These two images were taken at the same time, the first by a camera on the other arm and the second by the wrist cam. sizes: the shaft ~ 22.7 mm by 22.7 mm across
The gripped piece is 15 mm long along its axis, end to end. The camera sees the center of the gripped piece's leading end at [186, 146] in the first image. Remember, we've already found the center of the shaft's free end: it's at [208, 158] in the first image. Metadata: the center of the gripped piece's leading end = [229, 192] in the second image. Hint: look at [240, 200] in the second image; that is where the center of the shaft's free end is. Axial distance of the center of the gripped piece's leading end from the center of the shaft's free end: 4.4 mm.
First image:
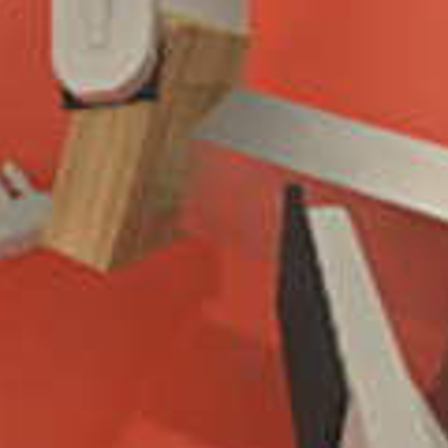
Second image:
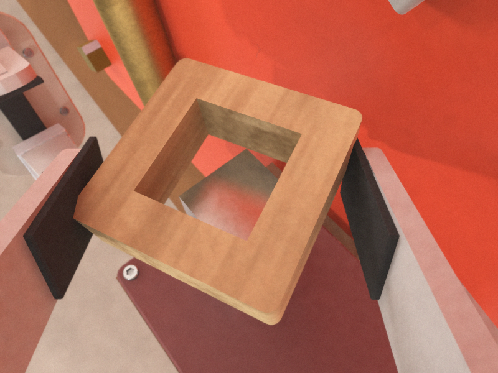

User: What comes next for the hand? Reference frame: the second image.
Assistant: Swing the gripped piece's back end 3° right, pivoting on its leading end. Roll it 24° clockwise, as seen from its back end. Move the gripped piece 2.5 mm right. Then slide it straight on.
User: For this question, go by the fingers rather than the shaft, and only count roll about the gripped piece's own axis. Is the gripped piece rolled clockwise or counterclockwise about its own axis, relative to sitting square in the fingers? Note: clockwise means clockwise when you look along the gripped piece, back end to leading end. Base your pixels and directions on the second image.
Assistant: Clockwise
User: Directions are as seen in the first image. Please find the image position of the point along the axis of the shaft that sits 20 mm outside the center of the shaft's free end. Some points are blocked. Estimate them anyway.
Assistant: [124, 130]
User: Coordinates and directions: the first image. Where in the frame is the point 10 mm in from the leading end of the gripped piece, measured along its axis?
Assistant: [144, 130]
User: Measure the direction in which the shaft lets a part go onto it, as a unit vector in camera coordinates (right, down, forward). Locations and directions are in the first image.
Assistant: [0.88, 0.35, -0.32]
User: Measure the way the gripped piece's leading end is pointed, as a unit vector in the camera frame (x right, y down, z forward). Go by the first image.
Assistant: [0.88, 0.38, -0.27]
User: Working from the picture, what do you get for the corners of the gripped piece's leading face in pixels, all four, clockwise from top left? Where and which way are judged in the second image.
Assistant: [194, 95], [355, 149], [276, 329], [96, 238]
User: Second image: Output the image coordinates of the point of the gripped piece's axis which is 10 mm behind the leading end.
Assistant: [222, 172]
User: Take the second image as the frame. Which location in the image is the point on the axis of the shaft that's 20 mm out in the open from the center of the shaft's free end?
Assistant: [234, 156]
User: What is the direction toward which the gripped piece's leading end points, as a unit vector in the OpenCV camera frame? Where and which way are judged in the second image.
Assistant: [0.10, 0.46, 0.88]
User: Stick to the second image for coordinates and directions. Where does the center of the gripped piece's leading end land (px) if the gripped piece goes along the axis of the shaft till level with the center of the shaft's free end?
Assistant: [230, 200]
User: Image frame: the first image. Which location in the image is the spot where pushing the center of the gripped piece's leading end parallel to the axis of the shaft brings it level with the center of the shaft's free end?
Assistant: [205, 153]
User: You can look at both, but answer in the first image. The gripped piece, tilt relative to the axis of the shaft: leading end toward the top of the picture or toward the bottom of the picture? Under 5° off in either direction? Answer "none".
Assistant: none
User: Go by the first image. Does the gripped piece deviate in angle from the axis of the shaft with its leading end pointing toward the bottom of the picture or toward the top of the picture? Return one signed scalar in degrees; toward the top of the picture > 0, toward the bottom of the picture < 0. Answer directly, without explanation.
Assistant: -2
